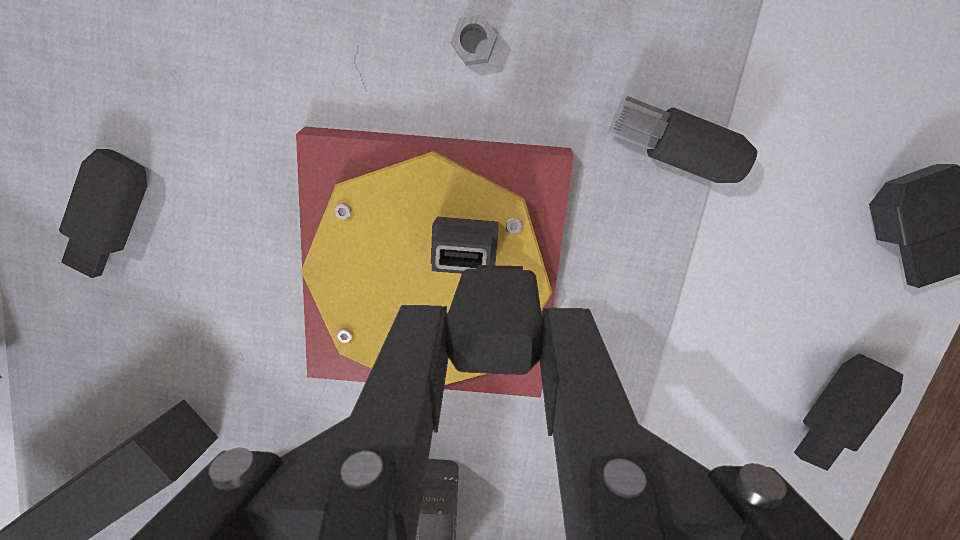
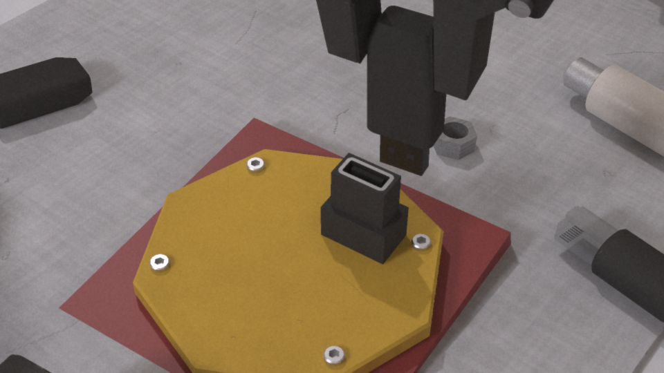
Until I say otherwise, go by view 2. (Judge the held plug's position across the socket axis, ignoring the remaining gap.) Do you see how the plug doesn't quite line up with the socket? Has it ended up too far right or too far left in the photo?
It's ended up too far right.

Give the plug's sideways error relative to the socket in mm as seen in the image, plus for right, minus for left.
+9.8 mm

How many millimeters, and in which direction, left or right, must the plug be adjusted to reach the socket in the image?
9.8 mm, left

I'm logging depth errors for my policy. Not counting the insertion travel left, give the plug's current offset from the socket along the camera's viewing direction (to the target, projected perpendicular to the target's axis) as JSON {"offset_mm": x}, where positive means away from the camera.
{"offset_mm": -5.4}

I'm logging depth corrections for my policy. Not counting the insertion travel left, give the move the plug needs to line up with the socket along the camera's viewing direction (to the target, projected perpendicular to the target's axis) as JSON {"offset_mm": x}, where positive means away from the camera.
{"offset_mm": 5.4}

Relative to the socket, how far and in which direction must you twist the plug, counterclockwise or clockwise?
Twist it 4° clockwise.

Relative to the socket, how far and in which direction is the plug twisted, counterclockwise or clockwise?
It's twisted 4° counterclockwise.

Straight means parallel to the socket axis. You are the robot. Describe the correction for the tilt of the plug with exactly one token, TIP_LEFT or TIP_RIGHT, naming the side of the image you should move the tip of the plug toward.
TIP_LEFT

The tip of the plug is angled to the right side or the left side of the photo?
It is angled to the right side.

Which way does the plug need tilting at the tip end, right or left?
Left
